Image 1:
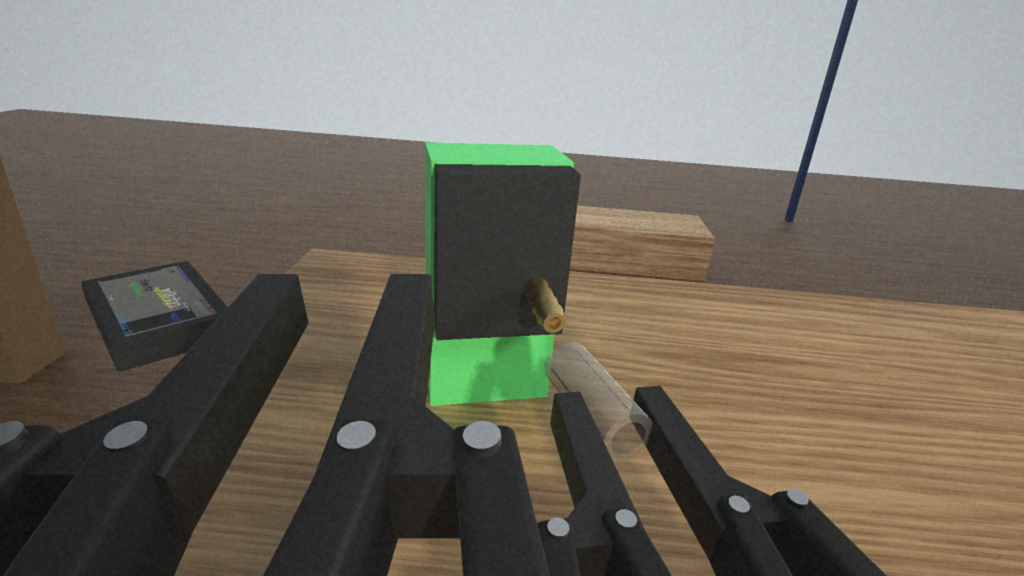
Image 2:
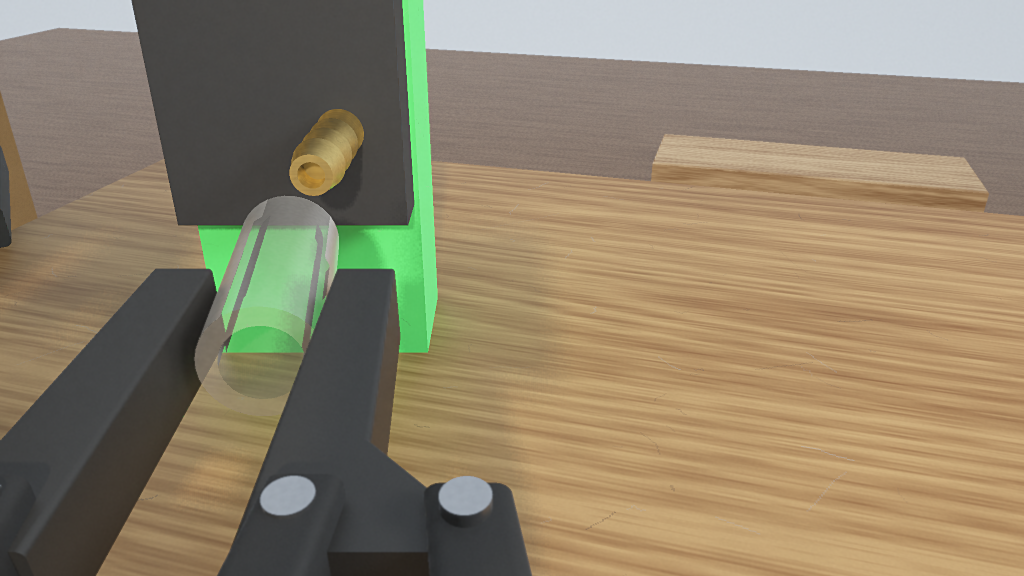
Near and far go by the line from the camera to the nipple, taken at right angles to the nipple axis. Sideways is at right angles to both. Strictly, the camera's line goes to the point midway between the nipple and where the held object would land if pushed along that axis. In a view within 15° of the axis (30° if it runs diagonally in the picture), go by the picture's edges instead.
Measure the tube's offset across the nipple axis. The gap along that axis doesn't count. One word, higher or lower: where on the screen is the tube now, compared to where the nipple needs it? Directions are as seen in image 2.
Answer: lower
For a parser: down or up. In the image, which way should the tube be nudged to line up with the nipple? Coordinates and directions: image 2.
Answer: up
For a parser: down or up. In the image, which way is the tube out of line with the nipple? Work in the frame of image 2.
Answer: down
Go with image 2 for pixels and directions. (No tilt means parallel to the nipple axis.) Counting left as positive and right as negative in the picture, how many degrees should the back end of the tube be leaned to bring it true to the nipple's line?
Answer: 9°
